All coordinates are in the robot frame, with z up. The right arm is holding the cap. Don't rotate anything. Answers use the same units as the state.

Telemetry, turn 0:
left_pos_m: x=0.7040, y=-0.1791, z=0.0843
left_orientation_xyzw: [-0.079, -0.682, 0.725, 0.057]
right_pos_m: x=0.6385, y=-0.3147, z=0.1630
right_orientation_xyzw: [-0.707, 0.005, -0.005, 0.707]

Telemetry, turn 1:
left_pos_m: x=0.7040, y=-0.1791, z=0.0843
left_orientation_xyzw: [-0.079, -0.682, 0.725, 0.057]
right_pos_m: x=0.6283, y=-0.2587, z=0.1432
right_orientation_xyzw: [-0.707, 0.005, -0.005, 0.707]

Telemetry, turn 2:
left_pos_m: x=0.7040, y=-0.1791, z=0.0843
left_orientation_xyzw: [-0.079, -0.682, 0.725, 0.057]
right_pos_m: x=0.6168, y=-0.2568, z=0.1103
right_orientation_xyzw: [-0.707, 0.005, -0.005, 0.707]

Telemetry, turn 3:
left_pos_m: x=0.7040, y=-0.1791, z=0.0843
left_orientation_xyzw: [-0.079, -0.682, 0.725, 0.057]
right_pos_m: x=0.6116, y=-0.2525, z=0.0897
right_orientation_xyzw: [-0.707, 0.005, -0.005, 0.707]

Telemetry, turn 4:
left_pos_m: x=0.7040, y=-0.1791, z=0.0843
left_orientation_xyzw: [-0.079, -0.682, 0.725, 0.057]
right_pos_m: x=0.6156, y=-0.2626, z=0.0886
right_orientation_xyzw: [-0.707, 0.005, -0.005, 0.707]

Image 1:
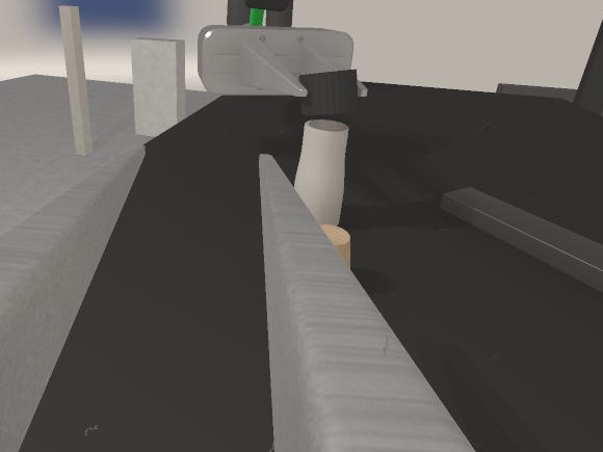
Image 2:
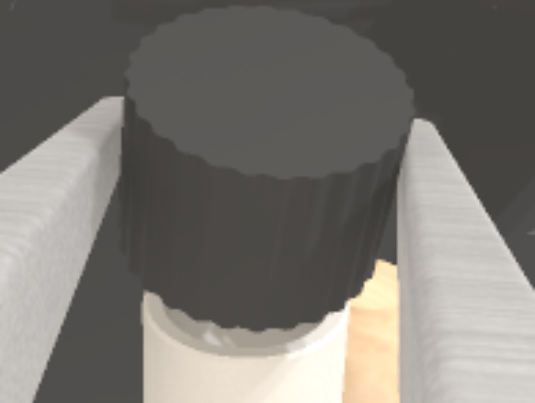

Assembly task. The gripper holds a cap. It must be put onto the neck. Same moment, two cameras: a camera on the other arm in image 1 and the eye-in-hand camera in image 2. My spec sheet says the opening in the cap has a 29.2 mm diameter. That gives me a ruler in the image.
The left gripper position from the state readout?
x=0.7040, y=-0.1791, z=0.0843

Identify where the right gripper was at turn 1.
x=0.6283, y=-0.2587, z=0.1432

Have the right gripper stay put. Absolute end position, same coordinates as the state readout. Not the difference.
x=0.6156, y=-0.2626, z=0.0886
